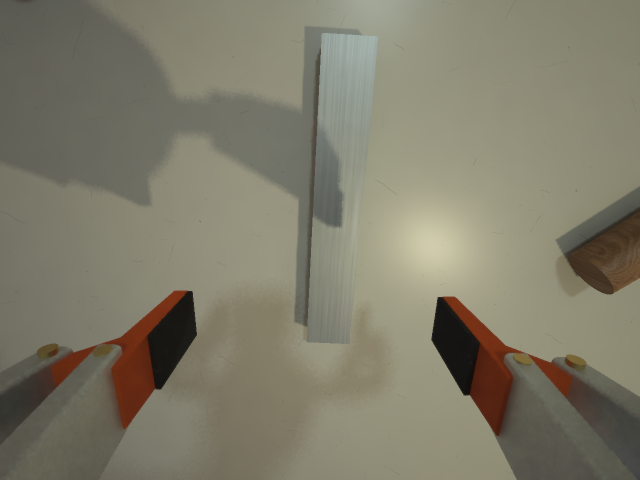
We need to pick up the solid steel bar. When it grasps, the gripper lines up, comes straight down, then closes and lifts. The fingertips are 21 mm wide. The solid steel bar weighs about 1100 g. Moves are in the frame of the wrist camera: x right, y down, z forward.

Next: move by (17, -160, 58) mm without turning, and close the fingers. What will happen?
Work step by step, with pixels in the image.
Open fingertips: (260, 30) and (425, 35)
Their height above the table: 5 mm
Way in: clear.
The fingers overlap it by 16 mm from their tips.
Width at the pads: 32 mm
Once gripped, the pads press on it head-on.
Weight: about 1100 g
Center of mass: (336, 208), 102 mm horizontally from the middle of where it's gripped
That's more twist than the pads can resist.
Answer: It swings in the fingers, since they grip too far from its center of mass.

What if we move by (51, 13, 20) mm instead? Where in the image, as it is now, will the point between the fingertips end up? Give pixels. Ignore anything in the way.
(418, 332)

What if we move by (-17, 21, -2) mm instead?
(274, 366)

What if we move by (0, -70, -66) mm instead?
(310, 61)

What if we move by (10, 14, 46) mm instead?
(333, 321)
